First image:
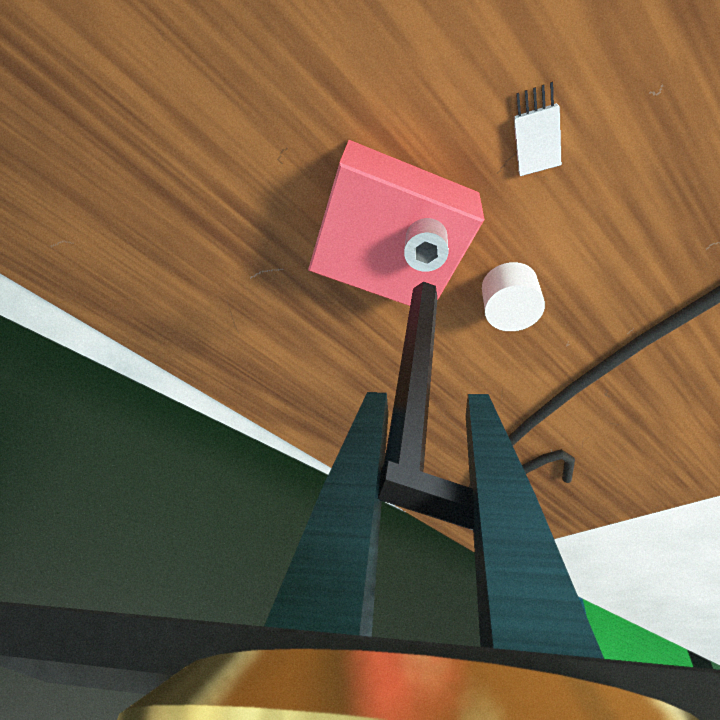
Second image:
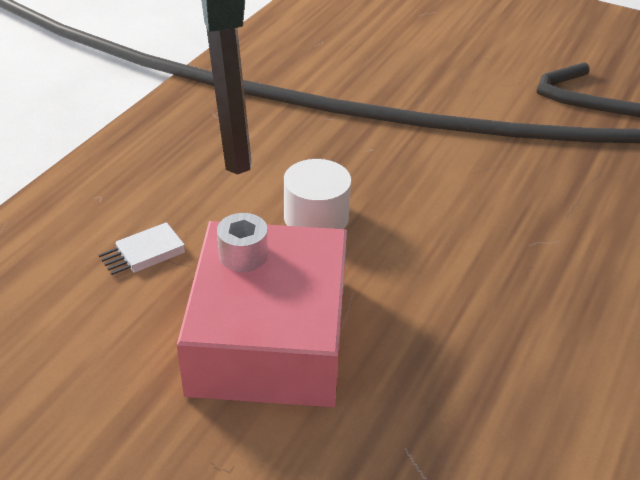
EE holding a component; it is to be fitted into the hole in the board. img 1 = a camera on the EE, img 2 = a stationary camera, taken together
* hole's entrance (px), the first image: [426, 252]
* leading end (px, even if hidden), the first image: [425, 291]
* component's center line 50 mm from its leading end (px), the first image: [410, 415]
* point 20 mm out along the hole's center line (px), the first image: [425, 286]
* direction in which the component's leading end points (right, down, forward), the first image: [0.17, -0.64, 0.75]
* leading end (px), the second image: [238, 166]
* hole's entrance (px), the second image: [242, 229]
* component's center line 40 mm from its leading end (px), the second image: [223, 40]
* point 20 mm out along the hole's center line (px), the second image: [239, 174]
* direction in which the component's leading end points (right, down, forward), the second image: [0.02, 0.69, 0.72]
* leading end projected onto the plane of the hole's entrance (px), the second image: [242, 229]
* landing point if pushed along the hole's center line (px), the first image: [425, 252]

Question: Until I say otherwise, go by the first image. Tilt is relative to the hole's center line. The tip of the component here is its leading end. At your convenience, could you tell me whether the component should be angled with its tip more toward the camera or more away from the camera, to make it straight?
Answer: Toward

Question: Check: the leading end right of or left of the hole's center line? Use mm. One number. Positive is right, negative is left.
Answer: 0

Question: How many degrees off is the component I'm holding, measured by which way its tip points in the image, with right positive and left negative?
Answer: 3°

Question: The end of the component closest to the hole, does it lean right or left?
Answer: It leans right.

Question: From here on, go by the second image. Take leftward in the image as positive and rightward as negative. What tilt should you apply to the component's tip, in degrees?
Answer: 3°

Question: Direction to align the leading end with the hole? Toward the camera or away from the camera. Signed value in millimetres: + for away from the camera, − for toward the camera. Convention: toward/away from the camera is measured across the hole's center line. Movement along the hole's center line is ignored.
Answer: 0
